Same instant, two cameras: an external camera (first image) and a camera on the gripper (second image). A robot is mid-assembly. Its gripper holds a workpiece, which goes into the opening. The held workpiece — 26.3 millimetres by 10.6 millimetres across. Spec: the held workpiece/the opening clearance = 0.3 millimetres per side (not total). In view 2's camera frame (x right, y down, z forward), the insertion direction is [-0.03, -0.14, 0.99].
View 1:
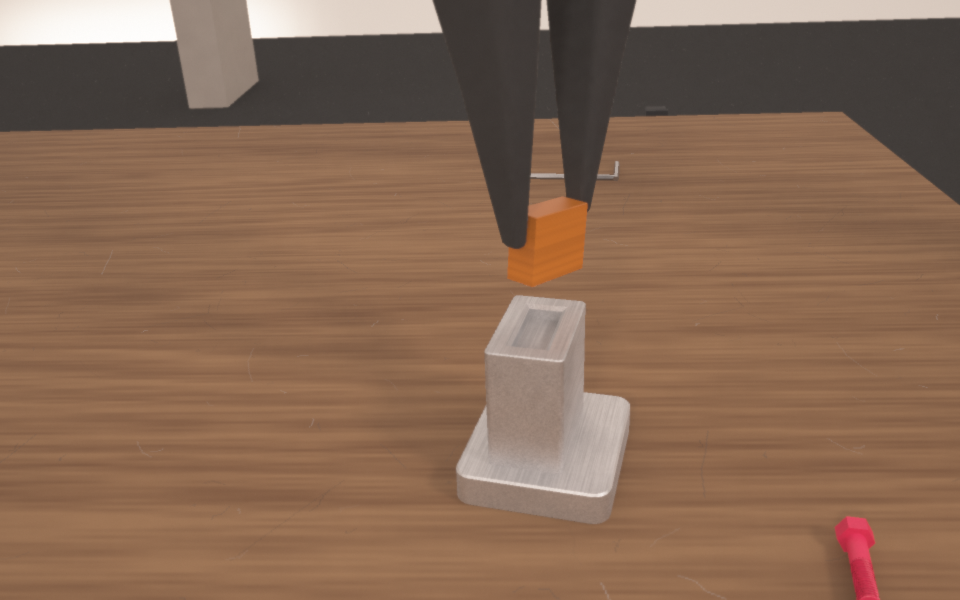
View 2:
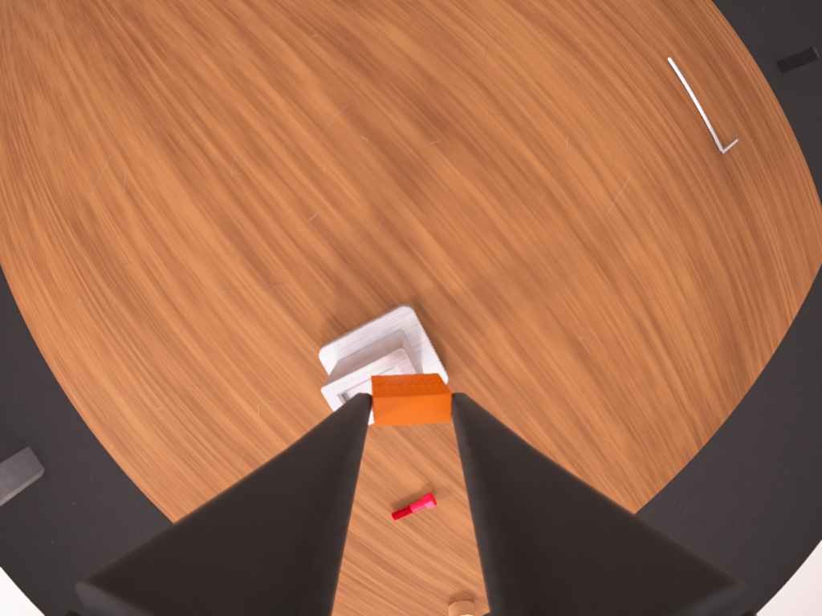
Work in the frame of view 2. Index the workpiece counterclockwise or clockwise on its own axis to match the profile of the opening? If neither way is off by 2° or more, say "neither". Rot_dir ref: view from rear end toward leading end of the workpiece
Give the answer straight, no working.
Counterclockwise
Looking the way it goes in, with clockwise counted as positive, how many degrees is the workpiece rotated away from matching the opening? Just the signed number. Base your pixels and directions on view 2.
+27
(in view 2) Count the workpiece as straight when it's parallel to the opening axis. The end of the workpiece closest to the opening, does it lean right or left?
It leans left.
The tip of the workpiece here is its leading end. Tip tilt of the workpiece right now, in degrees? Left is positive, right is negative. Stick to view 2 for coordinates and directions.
+6°
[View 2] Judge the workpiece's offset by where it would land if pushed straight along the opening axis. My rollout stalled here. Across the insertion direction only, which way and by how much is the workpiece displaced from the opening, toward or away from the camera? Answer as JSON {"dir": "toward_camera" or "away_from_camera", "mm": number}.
{"dir": "toward_camera", "mm": 8}
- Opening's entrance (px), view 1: (537, 325)
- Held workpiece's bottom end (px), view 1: (545, 273)
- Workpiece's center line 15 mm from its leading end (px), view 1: (548, 230)
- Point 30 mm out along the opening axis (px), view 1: (536, 239)
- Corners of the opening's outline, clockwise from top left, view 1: (529, 305), (562, 308), (545, 347), (510, 344)
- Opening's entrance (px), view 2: (373, 393)
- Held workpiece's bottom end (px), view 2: (404, 386)
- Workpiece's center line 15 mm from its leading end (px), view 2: (410, 401)
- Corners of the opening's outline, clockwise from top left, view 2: (340, 395), (395, 368), (408, 390), (353, 416)
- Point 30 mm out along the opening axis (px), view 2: (368, 424)
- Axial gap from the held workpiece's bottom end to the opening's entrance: 11 mm
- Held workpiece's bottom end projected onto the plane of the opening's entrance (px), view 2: (404, 377)
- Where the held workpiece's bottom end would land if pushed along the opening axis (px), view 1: (545, 304)
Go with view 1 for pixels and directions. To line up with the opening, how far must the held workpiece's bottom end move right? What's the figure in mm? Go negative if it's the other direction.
-3
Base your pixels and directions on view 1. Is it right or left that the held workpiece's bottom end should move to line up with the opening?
Left
